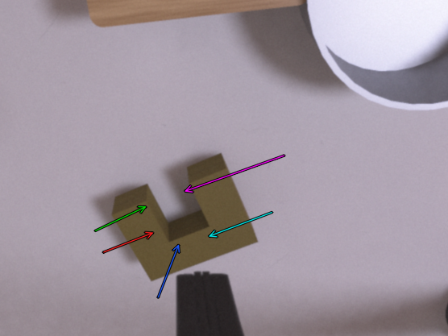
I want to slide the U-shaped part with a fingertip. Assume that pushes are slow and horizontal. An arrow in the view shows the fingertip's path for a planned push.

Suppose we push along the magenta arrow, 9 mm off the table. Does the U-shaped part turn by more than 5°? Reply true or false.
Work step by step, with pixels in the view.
The push goes from (284, 155) to (185, 191).
In the view, it goes mostly left.
The center of mass is at (187, 222).
The push's line passes above the center of mass.
Pushing left, above the center of mass, turns it counterclockwise.
Answer: true
